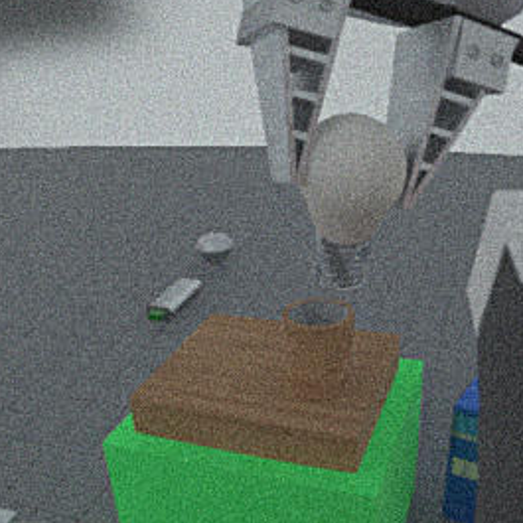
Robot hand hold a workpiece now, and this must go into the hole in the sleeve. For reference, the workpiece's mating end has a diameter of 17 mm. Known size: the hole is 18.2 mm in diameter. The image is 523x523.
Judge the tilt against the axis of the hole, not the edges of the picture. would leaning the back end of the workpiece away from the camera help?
yes
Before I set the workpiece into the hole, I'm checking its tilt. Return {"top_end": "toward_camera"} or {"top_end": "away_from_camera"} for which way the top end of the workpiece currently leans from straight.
{"top_end": "toward_camera"}
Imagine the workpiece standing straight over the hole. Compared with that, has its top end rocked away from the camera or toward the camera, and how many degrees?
Toward the camera, 12 degrees.
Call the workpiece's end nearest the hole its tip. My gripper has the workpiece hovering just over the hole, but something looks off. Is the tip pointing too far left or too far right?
Too far left.
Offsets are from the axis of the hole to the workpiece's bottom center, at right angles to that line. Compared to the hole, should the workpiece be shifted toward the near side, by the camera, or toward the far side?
Toward the near side, 2.9 mm.
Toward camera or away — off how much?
2.9 mm away from the camera.
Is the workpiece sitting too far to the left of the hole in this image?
No
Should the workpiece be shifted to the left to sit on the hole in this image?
Yes
